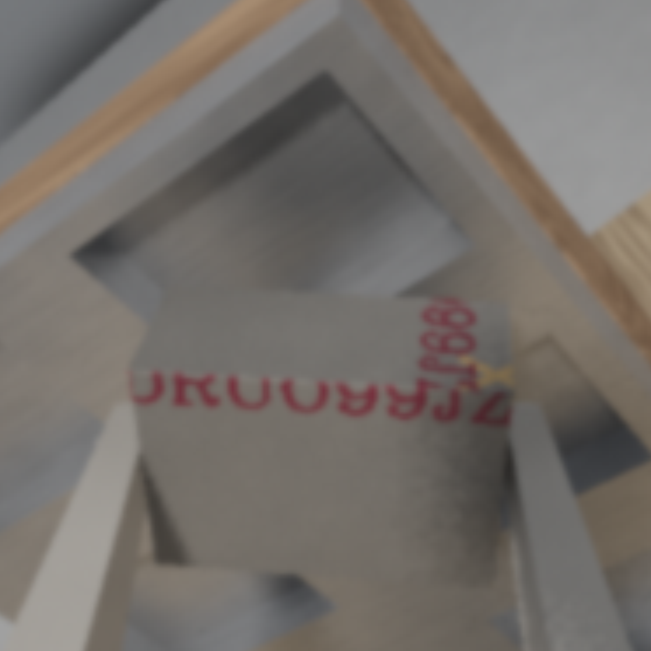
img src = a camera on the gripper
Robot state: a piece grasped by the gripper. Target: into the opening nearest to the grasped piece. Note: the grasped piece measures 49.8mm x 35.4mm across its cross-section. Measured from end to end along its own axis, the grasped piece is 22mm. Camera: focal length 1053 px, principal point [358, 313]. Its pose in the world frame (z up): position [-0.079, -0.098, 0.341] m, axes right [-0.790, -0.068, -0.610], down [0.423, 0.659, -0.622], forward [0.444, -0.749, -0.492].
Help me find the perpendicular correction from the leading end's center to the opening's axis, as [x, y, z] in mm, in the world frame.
[-0.6, 0.0, 18.0]
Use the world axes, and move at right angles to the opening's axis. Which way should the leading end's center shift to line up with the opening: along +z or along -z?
+z
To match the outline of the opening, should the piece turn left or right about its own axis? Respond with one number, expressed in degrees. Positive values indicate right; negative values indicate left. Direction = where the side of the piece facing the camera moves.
-38
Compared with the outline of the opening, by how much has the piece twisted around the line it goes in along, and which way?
Clockwise, 38°.
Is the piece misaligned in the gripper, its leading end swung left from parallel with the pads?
no
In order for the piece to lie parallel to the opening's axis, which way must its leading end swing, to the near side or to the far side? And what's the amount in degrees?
near side, 5 degrees
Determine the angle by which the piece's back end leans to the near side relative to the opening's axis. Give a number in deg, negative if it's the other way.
5
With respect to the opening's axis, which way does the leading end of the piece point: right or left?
right
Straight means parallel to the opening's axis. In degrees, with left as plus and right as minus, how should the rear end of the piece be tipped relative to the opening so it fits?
-6°
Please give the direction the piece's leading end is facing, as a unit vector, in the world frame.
[0.07, -0.99, -0.13]
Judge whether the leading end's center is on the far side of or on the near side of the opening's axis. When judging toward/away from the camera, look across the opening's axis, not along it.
far side
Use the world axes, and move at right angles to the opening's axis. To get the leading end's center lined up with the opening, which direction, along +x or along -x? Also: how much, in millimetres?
-x, 0.6 mm
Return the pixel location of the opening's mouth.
[271, 250]
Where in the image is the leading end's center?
[337, 390]
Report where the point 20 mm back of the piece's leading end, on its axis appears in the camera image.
[321, 476]
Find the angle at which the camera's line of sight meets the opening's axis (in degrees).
35 degrees
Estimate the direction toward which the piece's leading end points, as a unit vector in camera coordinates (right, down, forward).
[0.09, -0.54, 0.84]
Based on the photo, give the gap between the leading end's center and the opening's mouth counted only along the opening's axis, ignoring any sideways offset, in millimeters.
16.7 mm
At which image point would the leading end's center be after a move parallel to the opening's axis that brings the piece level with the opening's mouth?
[339, 322]
